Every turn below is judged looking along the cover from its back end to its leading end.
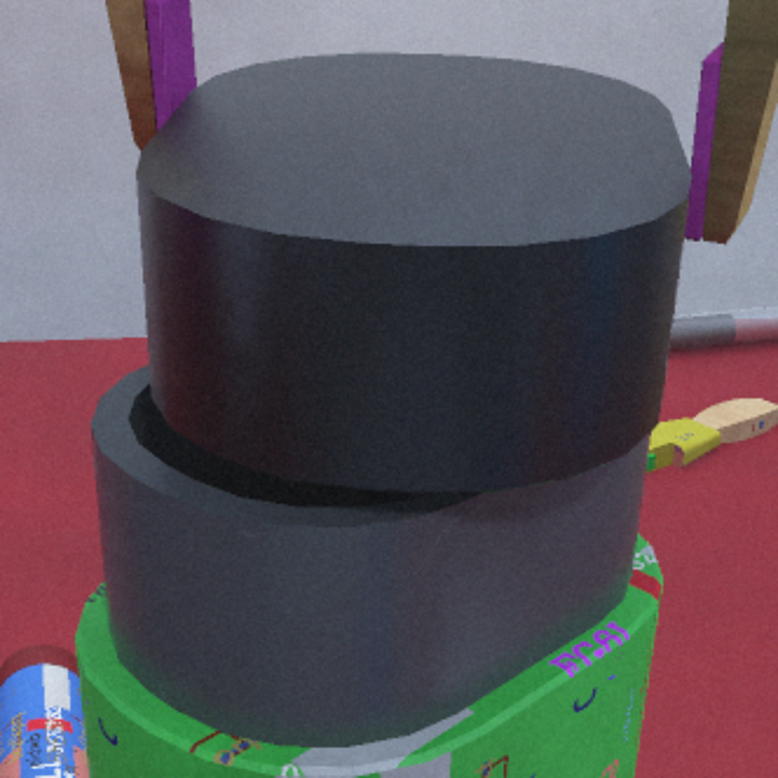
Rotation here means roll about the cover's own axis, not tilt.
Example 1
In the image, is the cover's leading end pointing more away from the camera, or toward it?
away
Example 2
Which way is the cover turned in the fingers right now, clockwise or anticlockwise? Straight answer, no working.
anticlockwise
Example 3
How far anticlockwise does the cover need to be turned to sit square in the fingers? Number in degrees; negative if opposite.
-20
